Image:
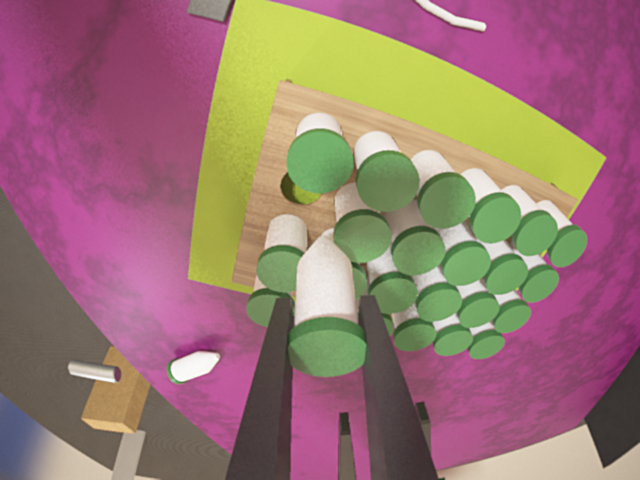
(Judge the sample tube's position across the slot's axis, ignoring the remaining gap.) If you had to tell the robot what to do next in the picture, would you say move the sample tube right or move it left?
I'd say move it left.

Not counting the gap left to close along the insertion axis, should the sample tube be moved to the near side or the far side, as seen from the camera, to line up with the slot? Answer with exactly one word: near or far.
near
